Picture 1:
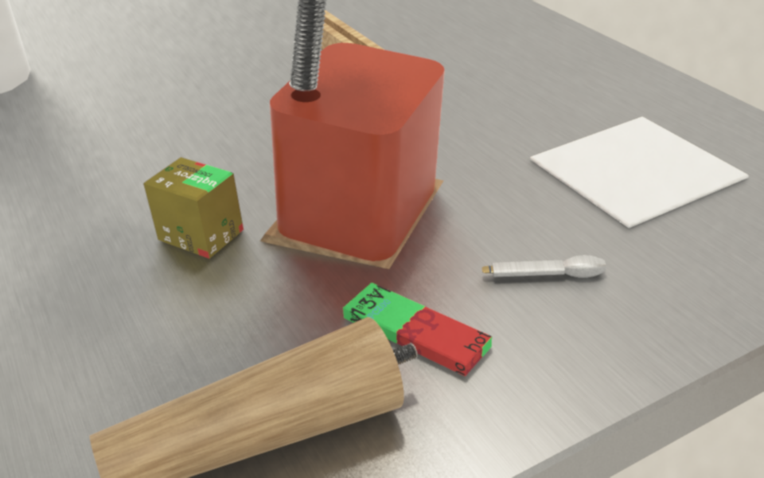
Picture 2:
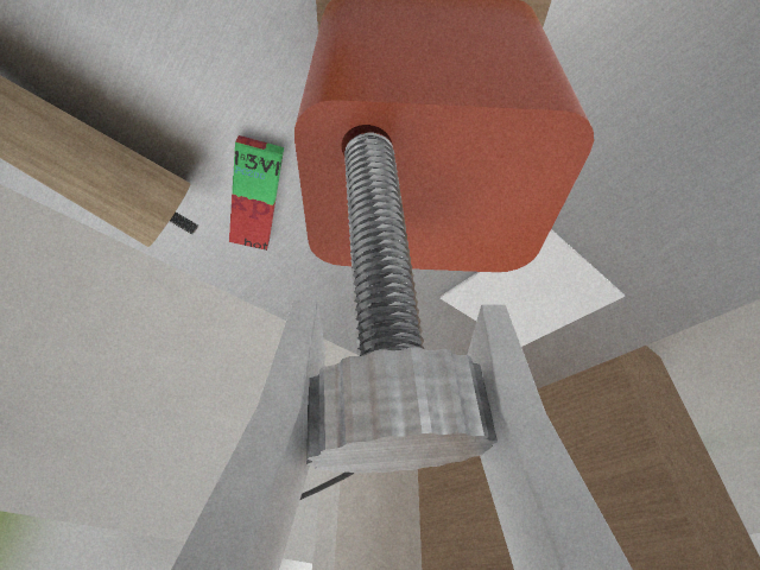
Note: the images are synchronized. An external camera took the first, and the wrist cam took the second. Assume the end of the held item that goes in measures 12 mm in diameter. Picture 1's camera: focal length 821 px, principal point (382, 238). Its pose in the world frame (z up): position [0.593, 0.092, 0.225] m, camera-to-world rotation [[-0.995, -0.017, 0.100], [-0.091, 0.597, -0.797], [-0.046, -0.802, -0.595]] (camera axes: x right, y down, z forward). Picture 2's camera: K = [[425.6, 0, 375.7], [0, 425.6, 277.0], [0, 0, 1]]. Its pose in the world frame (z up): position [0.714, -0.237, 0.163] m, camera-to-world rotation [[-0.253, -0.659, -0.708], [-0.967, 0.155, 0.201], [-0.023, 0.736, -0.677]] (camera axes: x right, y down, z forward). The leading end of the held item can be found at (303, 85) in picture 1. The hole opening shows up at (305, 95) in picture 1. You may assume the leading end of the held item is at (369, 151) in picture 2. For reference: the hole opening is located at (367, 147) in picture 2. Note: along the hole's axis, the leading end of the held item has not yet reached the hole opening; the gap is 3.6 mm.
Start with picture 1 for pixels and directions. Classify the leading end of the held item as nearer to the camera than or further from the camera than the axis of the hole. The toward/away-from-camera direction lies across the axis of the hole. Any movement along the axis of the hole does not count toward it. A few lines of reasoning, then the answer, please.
Picture 1: tip at (303, 85), hole at (305, 95)
Picture 2: tip at (369, 151), hole at (367, 147)
Let g be the gap along the axis, d the offset away from picture 1's camera, and s the offset to the right in picture 1
s ≈ -1.0 mm
In picture 1 it looks 3.8 mm out along the axis: 0.88 g + 0.48 d = 3.8
In picture 2 it looks 0.6 mm across the axis (right is positive): 0.87 d + 0.49 s = 0.6
Solving: g = 3.6 mm, d = 1.3 mm
Answer: Further
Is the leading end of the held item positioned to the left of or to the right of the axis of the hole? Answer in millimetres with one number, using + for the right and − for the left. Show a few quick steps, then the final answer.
Tip at (303, 85), hole at (305, 95)
Gap along the axis ≈ 3.6 mm
Pushed straight in, it lands at (303, 93)
Its miss has a component of 2.5 px to the left
Scale that way ≈ 2.37 px/mm
Offset = 2.5 / 2.37 = 1.1 mm
Answer: -1.1
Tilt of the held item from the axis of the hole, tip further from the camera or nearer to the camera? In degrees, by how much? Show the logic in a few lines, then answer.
If it were straight, the held item would be seen about 62° from end-on
It's seen about 66° from end-on
Its tail end leans 66 - 62 = 4° further from the camera, so its tip points nearer to the camera
Answer: 4° nearer
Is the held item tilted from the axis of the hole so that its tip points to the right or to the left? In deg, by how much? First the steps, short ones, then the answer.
Tip at (303, 85)
30 mm back along its center line: (310, 17)
If it were straight, that would be at (300, 18)
The difference has a component of 9.4 px to the right
At about 2.51 px/mm, that's 9.4 / 2.51 = 3.7 mm
Its tail end leans asin(3.7 / 30) = 7° that way, so its tip points to the left
Answer: 7° left
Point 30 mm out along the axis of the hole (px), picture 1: (303, 28)
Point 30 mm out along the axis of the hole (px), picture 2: (361, 236)
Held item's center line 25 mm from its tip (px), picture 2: (377, 233)
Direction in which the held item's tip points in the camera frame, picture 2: [-0.08, -0.84, 0.54]
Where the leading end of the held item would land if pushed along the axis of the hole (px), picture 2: (369, 142)
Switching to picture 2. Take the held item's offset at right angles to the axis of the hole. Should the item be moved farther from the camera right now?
Yes
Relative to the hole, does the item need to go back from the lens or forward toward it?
Back from the lens, 1.5 mm.
